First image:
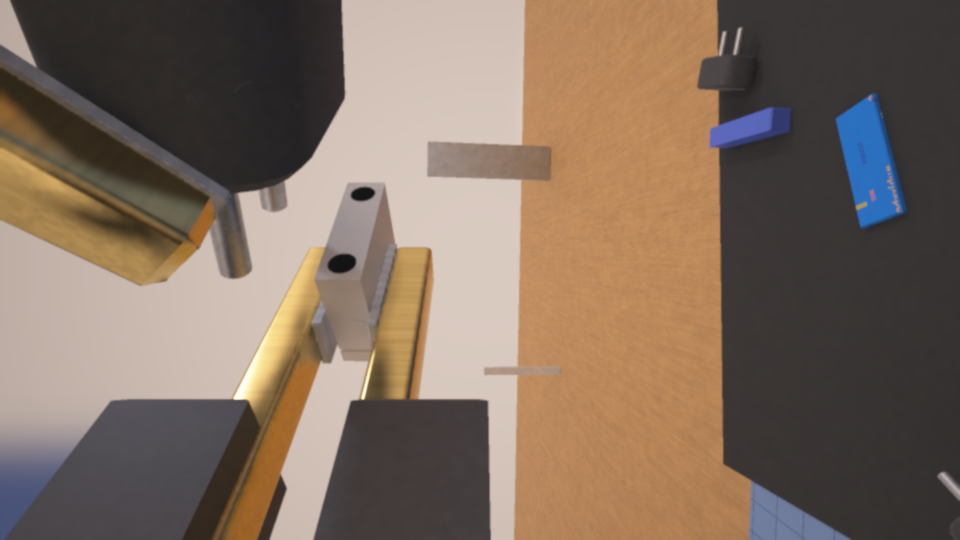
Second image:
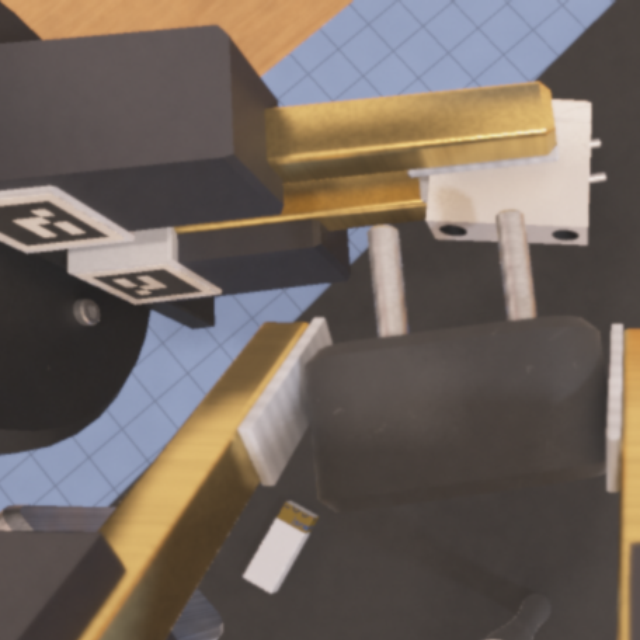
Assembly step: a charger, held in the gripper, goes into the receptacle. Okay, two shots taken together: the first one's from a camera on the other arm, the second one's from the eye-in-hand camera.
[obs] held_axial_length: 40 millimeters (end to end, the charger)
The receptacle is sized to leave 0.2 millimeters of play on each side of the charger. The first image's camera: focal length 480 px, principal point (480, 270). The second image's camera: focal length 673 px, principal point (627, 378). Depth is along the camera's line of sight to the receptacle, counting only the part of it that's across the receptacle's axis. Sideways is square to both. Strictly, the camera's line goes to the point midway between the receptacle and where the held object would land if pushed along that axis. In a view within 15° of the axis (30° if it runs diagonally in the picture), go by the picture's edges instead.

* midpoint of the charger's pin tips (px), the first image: (257, 236)
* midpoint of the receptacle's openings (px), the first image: (353, 225)
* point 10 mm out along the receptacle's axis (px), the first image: (341, 179)
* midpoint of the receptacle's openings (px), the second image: (509, 233)
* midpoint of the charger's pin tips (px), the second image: (446, 220)
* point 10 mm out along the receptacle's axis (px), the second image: (506, 288)
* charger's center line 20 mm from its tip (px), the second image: (461, 352)
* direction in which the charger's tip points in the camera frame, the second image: [-0.13, -0.99, 0.07]
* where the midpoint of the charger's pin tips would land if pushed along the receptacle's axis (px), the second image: (448, 194)
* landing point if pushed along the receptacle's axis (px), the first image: (266, 255)

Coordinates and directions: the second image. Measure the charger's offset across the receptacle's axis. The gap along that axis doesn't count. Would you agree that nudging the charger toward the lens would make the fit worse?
Yes

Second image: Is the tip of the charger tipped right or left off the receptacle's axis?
left

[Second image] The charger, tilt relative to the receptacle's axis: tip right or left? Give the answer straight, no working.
left

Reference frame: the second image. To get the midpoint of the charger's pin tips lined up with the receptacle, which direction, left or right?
right

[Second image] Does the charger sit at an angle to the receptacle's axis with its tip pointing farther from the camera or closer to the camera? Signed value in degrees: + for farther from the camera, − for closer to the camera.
-6

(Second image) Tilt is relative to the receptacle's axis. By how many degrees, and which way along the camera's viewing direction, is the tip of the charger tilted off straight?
6° toward the camera

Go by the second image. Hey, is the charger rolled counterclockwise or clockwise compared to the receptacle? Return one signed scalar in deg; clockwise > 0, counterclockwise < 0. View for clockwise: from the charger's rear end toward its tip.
-3

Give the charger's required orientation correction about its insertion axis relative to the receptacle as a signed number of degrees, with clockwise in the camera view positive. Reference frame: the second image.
3°
